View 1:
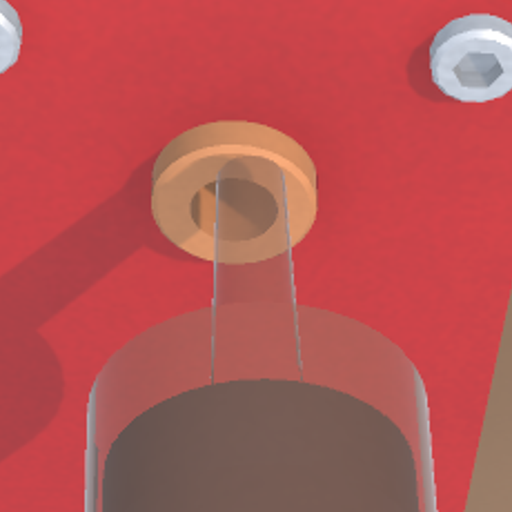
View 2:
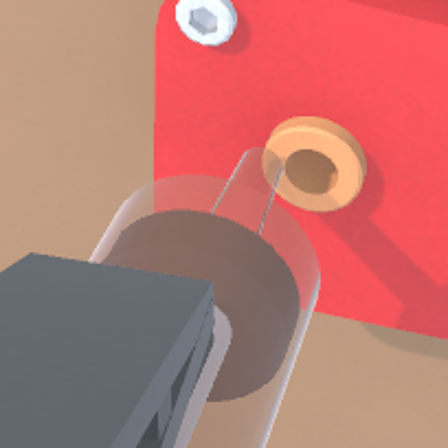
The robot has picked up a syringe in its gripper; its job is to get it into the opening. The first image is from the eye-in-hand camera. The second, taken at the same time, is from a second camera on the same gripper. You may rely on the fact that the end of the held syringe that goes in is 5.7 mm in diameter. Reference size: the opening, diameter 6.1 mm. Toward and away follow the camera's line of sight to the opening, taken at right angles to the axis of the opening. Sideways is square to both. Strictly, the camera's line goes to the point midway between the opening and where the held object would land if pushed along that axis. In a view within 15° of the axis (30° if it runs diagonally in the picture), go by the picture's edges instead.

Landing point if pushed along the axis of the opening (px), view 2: [267, 154]
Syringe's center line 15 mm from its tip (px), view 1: [255, 353]
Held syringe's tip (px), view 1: [250, 180]

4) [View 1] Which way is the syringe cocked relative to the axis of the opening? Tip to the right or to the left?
Left

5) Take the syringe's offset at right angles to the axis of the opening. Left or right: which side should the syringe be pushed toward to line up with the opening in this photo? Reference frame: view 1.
left

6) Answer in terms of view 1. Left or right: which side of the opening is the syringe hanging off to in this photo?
right

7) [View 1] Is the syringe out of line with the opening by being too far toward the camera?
Yes

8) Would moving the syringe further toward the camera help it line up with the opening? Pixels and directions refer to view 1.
No
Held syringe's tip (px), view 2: [262, 164]
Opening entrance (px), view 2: [311, 172]
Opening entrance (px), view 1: [233, 210]
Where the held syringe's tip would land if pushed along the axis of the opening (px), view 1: [251, 156]
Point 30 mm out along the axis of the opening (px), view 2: [246, 334]
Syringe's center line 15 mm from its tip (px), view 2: [228, 237]
